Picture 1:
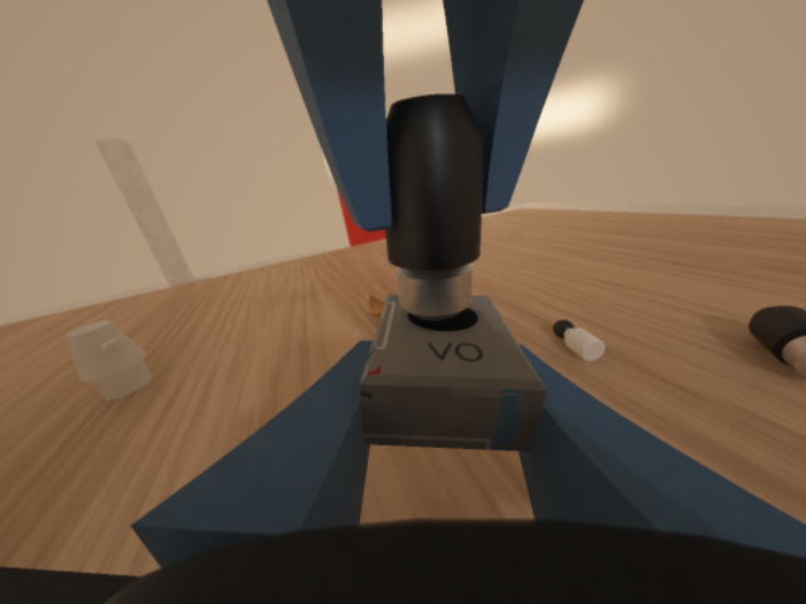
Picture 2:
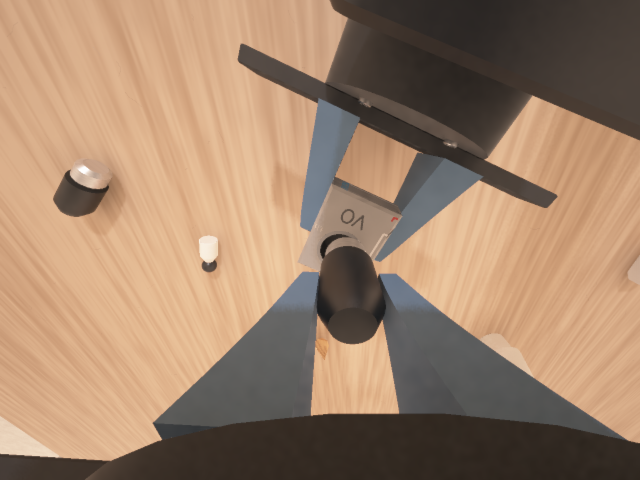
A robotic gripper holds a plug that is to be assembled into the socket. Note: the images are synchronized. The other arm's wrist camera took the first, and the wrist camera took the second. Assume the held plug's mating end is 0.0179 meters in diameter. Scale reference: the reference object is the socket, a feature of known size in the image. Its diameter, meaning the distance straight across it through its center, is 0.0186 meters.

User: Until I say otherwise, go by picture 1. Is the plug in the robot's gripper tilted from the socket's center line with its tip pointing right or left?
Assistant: Right
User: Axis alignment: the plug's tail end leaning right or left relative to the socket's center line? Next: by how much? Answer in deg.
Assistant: Left, 4 degrees
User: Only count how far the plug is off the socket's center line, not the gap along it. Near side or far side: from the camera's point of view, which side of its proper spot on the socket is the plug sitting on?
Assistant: Near side
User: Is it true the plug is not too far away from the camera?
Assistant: Yes
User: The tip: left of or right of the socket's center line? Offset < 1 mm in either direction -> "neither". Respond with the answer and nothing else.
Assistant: Left
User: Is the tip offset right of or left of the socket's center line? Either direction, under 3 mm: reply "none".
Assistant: none
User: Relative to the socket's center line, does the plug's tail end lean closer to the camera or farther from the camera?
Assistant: Closer
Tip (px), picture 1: (435, 308)
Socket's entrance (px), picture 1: (442, 315)
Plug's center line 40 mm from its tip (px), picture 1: (428, 122)
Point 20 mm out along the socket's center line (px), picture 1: (446, 238)
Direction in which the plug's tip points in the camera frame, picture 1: [0.08, 0.89, 0.44]
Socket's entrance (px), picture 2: (339, 251)
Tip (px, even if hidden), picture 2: (345, 252)
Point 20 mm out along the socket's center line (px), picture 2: (335, 277)
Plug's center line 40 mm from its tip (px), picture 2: (351, 318)
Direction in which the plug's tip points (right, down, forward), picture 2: [0.05, -0.42, 0.91]
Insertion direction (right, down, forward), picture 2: [0.15, -0.45, 0.88]
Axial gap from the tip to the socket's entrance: 0.30 cm
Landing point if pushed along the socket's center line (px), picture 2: (345, 249)
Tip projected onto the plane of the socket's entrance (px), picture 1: (434, 318)
